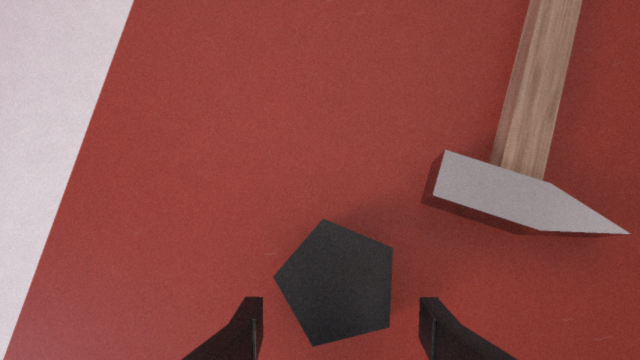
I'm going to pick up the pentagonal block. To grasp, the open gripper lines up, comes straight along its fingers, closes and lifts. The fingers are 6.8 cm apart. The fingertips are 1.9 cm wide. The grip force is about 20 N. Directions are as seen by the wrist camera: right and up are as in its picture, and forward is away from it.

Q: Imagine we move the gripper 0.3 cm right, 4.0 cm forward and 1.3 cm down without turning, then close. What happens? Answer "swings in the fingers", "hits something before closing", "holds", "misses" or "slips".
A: holds

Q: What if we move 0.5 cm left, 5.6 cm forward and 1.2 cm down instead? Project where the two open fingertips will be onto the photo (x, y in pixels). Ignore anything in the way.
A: [268, 303] and [385, 303]

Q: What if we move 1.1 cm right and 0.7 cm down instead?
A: [289, 333] and [444, 333]

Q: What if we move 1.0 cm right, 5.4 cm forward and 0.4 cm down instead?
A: [293, 290] and [412, 291]

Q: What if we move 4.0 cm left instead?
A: [170, 317] and [326, 317]

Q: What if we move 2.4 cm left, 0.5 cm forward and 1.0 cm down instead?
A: [210, 336] and [362, 336]

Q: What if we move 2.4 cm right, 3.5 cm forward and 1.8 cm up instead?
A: [318, 260] and [447, 260]

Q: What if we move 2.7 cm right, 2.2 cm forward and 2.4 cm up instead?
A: [323, 252] and [461, 252]

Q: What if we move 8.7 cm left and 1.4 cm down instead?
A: [63, 348] and [219, 348]
